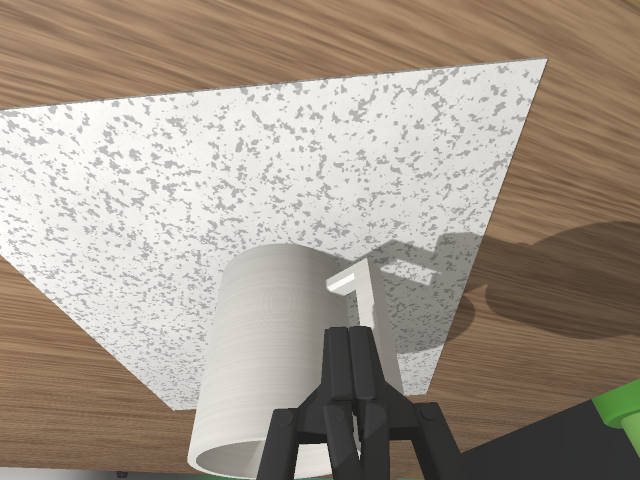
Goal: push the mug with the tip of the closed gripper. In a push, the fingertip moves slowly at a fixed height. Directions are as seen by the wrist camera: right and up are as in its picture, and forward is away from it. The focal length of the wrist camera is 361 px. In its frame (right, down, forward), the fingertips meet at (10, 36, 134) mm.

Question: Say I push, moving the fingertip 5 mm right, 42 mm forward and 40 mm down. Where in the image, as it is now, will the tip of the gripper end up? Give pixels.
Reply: (350, 395)

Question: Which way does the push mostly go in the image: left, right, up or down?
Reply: down

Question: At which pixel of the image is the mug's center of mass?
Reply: (289, 343)

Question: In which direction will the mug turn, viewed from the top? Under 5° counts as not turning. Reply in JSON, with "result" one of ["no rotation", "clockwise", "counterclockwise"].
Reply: {"result": "clockwise"}
